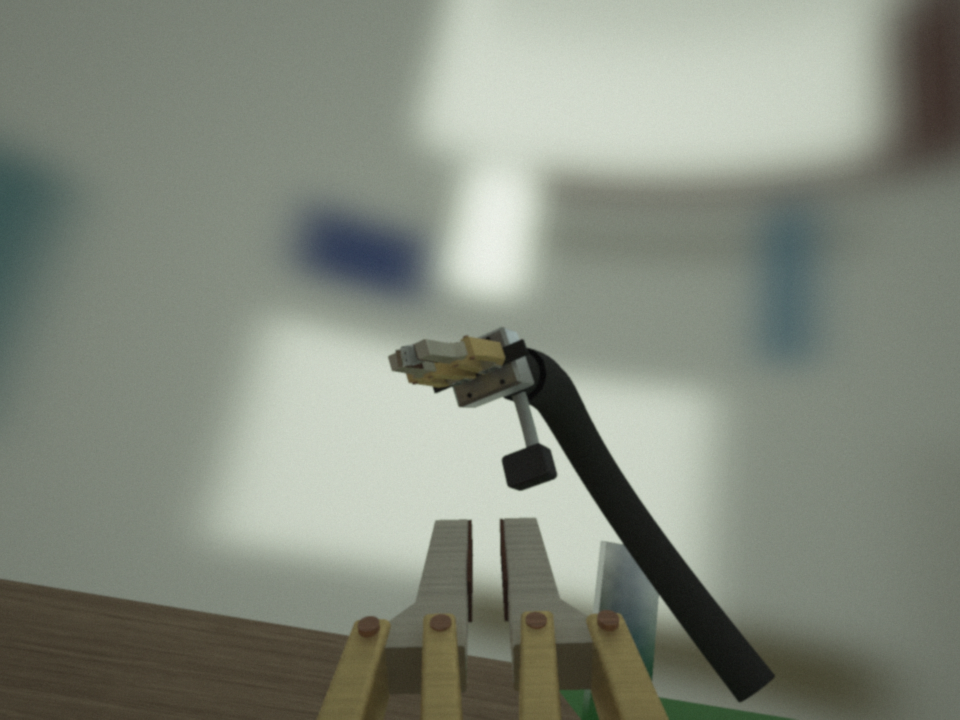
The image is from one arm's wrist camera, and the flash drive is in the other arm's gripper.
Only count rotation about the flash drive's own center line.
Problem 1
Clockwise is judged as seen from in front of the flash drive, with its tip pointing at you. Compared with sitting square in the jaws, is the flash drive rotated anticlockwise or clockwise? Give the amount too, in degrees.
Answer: 17° clockwise
